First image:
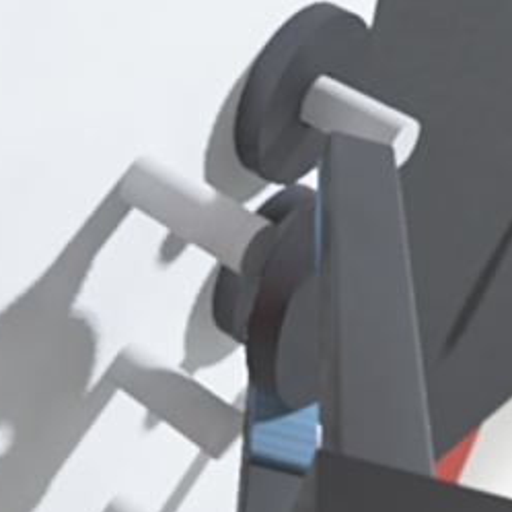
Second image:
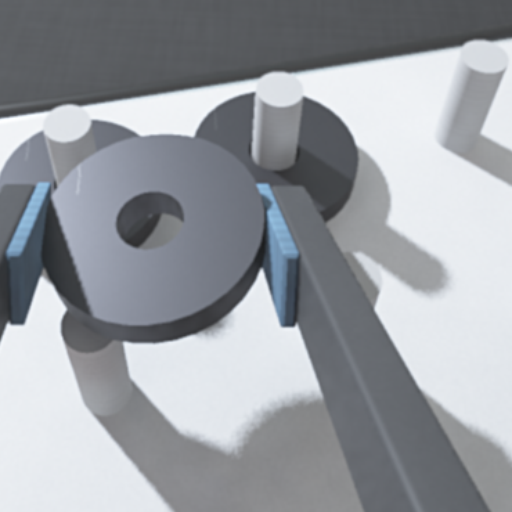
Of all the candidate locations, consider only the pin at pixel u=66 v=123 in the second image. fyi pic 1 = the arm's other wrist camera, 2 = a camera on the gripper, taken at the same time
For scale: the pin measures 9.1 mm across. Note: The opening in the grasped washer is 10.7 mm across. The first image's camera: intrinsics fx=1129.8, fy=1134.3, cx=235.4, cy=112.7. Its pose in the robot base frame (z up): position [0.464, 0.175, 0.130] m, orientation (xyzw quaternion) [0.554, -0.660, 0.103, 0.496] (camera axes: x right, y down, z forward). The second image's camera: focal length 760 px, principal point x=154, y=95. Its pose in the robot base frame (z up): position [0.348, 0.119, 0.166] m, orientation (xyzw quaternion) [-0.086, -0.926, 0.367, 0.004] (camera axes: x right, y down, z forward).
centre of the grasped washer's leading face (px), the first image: x=306, y=291
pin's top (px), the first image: x=403, y=144
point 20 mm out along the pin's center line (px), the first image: x=503, y=195
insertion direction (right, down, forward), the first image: [-0.77, -0.41, 0.49]
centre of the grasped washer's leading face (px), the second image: x=156, y=241
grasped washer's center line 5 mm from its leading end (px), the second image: x=150, y=223
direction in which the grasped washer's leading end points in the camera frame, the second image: [0.18, 0.69, 0.70]
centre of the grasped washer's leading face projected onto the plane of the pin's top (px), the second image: x=157, y=253
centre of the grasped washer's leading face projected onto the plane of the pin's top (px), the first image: x=288, y=280
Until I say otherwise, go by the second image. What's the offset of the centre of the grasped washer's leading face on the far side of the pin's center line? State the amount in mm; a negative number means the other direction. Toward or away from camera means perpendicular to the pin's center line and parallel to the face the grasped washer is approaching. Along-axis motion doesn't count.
-31.5
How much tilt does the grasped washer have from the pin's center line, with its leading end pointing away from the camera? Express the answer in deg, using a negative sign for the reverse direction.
-3
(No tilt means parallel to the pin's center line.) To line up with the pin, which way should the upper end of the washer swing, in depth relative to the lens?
Toward the lens
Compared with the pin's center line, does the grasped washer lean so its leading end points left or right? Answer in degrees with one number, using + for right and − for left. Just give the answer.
+7
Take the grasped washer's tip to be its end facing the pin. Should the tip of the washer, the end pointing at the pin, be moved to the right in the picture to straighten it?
No
